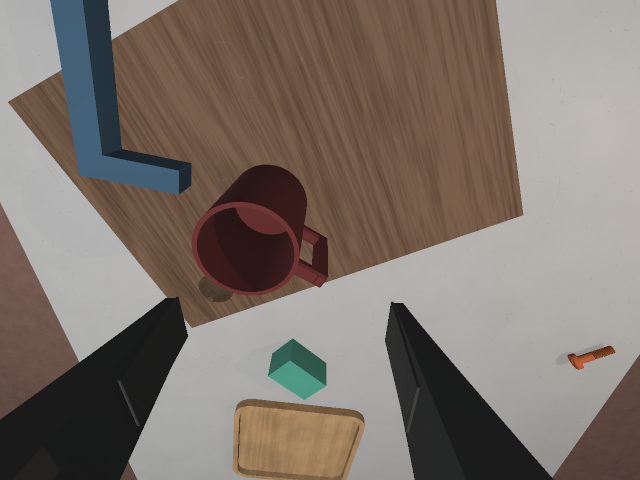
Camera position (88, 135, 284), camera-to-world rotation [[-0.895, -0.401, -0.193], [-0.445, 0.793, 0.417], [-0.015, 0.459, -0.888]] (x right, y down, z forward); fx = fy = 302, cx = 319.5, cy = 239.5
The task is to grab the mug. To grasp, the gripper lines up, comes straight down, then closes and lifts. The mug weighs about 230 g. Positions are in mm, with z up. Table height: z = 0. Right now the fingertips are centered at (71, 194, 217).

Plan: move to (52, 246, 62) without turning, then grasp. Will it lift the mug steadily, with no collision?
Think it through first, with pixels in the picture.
Open fingertips: (268, 240) and (339, 241)
Their height above the table: 62 mm
Way in: clear.
The fingers overlap it by 39 mm from their tips.
Width at the pads: 11 mm
Once gripped, the pads press on it about 10° from head-on.
Weight: about 230 g
Center of mass: (267, 223), 30 mm horizontally from the middle of where it's gripped
The pads can hold that.
Answer: Yes
